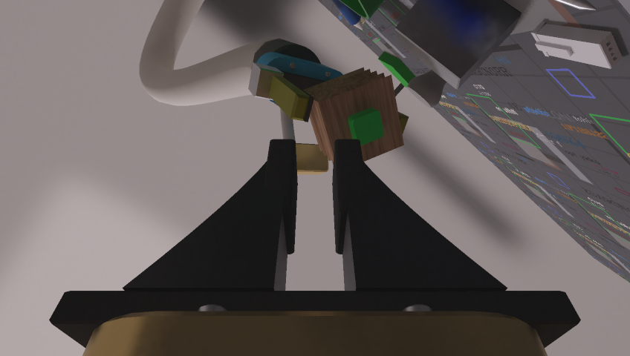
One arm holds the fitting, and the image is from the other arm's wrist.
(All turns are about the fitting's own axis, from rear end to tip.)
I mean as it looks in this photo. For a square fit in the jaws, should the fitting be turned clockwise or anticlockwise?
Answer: Clockwise
